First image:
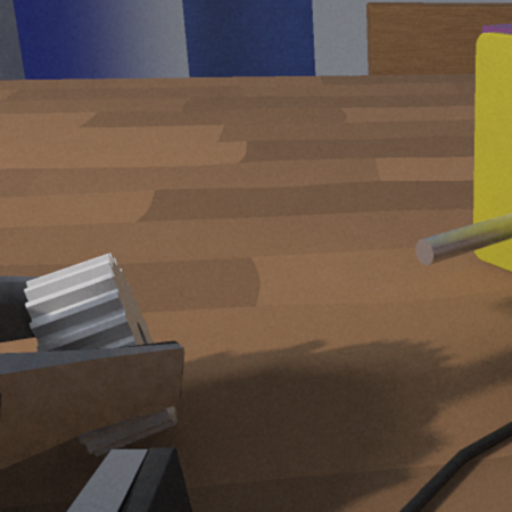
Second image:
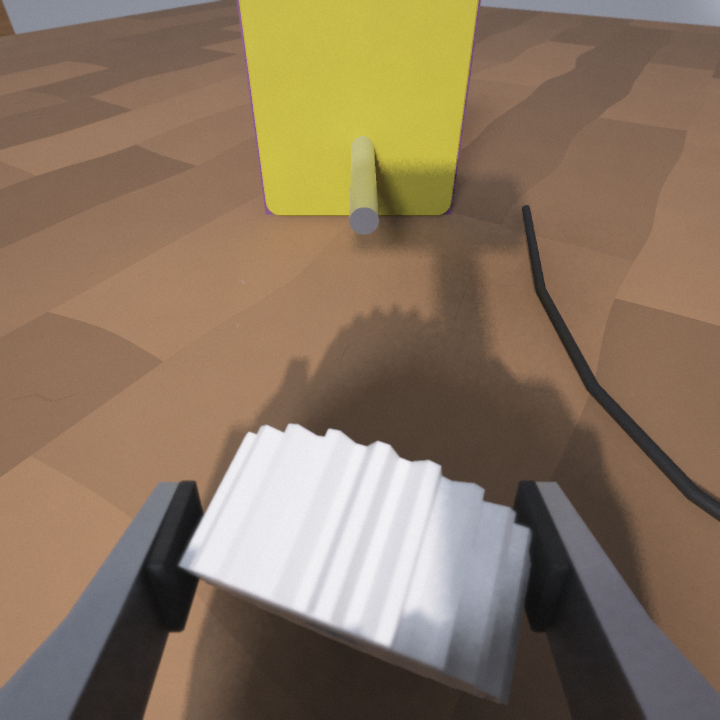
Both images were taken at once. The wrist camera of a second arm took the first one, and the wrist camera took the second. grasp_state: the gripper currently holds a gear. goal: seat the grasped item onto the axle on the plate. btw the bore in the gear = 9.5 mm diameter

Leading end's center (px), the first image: [144, 338]
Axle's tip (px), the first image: [424, 252]
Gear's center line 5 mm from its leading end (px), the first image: [124, 345]
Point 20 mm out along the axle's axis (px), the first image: [377, 266]
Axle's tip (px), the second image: [364, 221]
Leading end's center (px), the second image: [378, 501]
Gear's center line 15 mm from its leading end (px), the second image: [346, 597]
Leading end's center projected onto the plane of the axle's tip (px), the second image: [368, 220]
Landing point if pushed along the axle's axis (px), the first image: [427, 252]
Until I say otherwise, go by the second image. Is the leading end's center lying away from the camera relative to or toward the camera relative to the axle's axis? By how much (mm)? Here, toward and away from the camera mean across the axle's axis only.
0.3 mm toward
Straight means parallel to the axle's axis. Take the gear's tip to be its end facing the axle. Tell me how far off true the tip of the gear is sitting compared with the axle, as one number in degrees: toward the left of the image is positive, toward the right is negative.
-20.5°
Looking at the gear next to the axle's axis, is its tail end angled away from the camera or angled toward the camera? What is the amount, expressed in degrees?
14.3 degrees away
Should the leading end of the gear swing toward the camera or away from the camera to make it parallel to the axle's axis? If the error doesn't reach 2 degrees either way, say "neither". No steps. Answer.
Away
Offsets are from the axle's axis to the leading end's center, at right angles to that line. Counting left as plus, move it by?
1.4 mm
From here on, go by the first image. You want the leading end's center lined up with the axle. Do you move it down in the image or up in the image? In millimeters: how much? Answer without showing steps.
0.3 mm up
